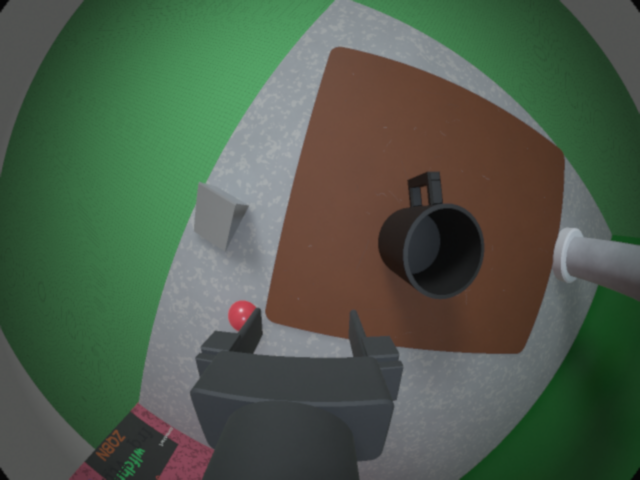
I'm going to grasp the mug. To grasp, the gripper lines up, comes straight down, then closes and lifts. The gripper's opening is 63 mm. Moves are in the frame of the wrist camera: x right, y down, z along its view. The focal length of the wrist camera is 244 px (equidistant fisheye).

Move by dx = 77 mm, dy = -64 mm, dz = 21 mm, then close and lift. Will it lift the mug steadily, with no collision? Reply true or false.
true

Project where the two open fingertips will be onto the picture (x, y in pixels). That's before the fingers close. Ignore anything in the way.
[363, 234] and [435, 236]

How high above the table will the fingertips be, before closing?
66 mm
